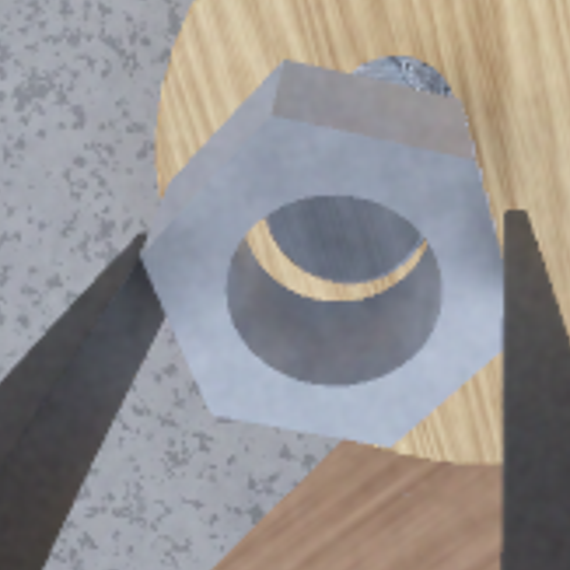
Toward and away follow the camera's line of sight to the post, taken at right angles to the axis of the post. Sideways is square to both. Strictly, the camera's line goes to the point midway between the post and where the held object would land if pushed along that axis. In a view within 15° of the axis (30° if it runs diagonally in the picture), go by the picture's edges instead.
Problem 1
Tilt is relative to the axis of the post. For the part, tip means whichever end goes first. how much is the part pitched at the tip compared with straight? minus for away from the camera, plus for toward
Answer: +5°

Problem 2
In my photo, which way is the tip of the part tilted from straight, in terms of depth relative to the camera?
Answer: Toward the camera

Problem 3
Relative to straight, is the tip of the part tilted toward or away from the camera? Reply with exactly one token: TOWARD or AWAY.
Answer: TOWARD

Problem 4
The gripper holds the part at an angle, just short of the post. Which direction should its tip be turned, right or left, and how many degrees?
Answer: Right, 11 degrees
